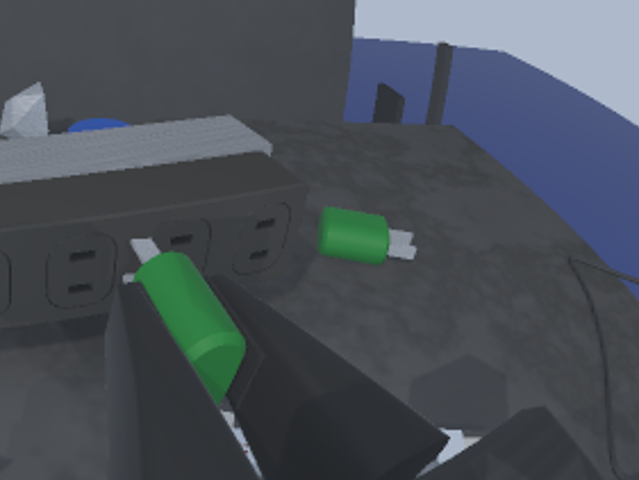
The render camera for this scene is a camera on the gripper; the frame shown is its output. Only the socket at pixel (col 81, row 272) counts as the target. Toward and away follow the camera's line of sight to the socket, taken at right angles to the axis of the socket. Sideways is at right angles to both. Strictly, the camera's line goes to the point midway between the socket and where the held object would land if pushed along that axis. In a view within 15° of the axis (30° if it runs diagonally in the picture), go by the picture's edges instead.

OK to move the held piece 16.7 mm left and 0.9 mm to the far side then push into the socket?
No. Twist the held piece 6.7 deg counterclockwise, as seen from its rear end. Then make that move, and slide it straight in.
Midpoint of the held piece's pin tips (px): [135, 258]
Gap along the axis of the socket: 7.5 mm
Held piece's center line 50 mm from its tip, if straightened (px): [204, 378]
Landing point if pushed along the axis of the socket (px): [127, 244]
